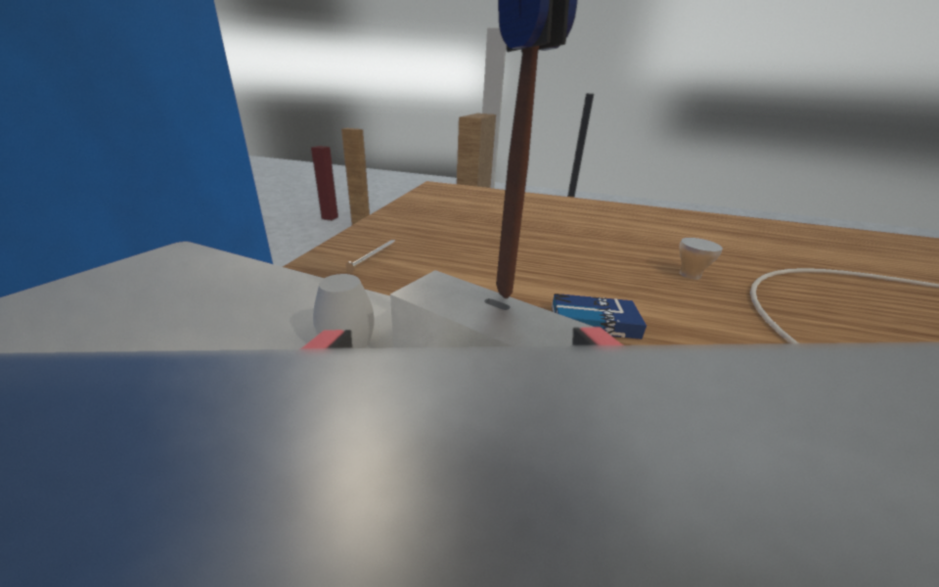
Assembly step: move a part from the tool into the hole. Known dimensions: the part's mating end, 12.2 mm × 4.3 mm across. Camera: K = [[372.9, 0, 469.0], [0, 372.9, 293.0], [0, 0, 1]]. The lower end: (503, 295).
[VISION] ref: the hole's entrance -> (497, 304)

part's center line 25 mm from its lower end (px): (508, 246)
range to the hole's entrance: 17.6 cm
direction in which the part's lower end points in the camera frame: [-0.05, 0.87, 0.49]
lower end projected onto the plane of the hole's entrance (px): (503, 298)
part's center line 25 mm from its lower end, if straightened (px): (508, 246)
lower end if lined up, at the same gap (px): (497, 300)
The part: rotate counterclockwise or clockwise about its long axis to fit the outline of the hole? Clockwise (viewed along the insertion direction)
counterclockwise
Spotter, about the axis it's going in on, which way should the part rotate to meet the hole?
Counterclockwise
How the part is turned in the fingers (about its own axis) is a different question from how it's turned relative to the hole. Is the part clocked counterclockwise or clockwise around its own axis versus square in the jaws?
clockwise
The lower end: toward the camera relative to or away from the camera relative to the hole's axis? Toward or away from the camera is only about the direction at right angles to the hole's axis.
away
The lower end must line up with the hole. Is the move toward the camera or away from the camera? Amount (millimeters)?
toward, 6 mm
